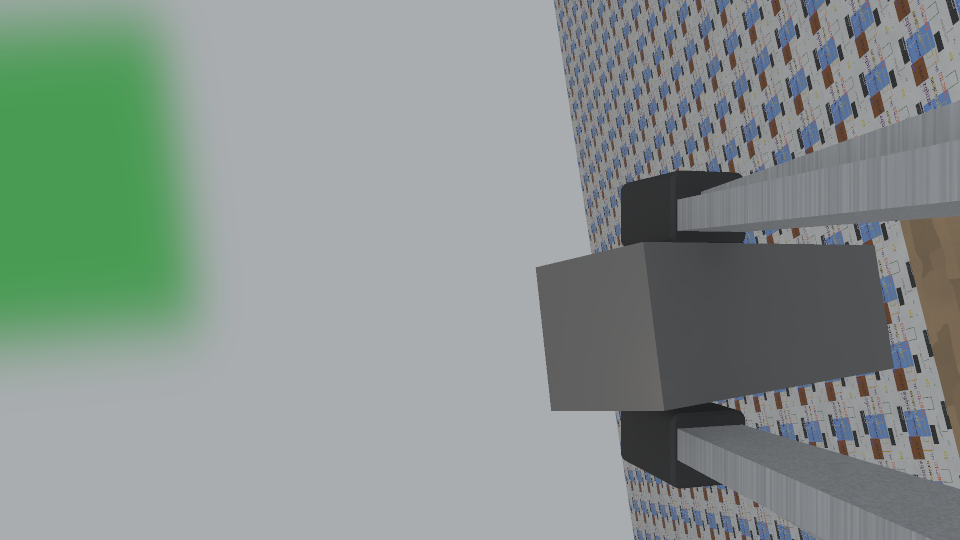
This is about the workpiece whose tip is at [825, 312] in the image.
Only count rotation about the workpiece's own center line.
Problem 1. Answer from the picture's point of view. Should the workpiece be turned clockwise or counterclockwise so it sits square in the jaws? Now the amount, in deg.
8.6° clockwise
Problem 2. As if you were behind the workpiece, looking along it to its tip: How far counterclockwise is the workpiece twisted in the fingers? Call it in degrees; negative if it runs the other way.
8.6
